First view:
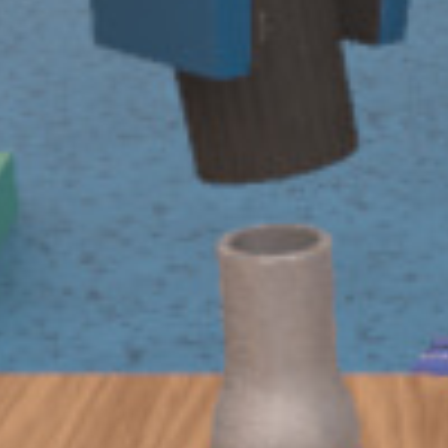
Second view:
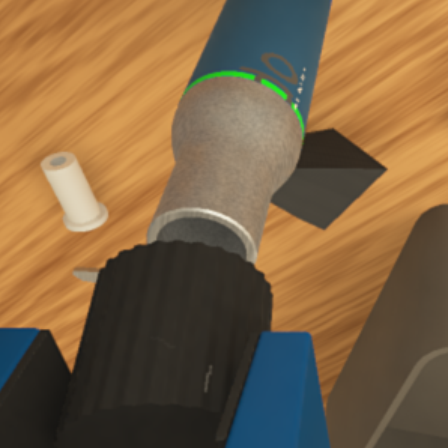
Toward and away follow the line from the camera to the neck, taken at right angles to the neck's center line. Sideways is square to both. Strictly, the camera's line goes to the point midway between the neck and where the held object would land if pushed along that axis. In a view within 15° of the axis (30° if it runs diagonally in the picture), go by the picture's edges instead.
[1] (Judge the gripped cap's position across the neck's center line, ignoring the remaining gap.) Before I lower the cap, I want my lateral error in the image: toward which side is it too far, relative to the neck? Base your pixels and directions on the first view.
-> The right.
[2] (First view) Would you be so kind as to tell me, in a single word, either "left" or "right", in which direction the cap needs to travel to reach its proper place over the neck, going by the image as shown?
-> left
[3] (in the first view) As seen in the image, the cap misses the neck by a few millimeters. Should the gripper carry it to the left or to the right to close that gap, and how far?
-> To the left, 1 mm
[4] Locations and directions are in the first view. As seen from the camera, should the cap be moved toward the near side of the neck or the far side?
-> far
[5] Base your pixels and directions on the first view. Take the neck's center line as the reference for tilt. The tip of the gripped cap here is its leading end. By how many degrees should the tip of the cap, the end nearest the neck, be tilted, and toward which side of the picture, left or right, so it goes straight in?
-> 8° to the left
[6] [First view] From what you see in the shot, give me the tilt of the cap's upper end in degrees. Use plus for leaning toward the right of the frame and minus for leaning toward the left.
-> -8°
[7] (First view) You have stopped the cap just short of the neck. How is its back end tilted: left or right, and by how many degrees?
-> Left, 8°
